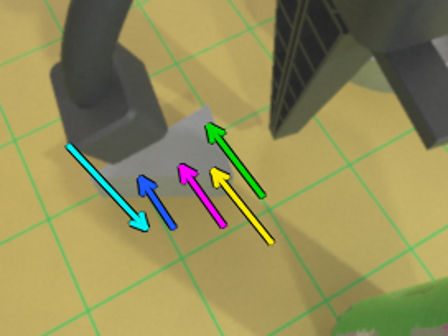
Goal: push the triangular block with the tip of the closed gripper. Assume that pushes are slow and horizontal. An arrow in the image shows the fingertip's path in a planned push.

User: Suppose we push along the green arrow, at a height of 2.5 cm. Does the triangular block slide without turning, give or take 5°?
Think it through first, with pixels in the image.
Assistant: The push goes from (262, 195) to (209, 126).
In the image, it goes mostly up.
The center of mass is at (179, 163). Projected to the push's height, it's at (178, 158).
The push's line passes right of the center of mass.
Pushing up, right of the center of mass, turns it counterclockwise.
Answer: No.
